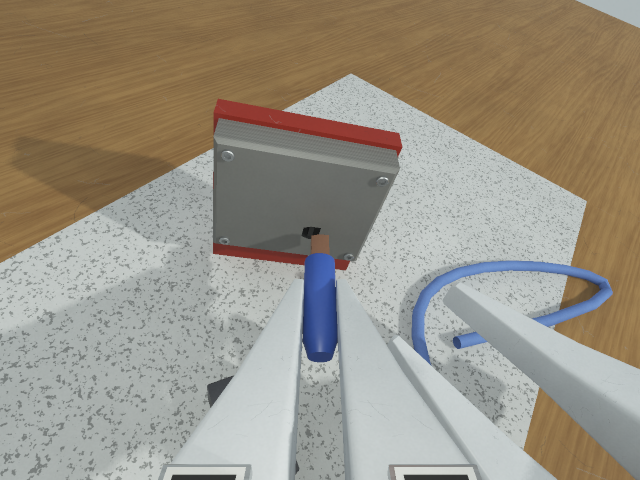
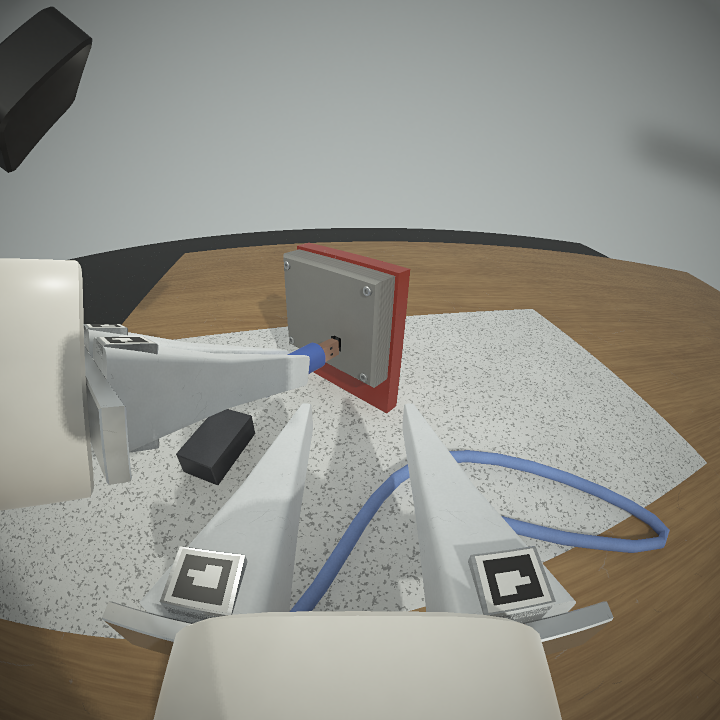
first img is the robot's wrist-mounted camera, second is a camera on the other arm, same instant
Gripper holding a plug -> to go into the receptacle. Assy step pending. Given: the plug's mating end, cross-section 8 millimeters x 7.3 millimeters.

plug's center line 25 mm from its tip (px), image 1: (319, 288)
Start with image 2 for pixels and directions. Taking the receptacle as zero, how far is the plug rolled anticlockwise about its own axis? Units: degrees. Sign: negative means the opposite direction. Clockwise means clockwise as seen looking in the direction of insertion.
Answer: +5
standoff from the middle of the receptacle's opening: 5.0 mm
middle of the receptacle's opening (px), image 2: (335, 342)
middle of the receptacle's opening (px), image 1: (310, 233)
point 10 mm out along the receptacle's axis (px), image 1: (310, 250)
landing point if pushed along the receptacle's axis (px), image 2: (340, 342)
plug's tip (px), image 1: (319, 240)
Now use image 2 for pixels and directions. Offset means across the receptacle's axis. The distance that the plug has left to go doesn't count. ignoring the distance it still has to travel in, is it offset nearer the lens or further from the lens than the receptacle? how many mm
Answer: nearer the lens, 3.9 mm
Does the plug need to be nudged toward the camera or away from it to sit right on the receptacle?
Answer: Away from it
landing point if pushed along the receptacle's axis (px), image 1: (319, 231)
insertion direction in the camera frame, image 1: [0.00, -0.76, 0.65]
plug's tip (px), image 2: (334, 345)
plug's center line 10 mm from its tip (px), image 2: (320, 352)
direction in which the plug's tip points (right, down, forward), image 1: [-0.01, -0.76, 0.65]
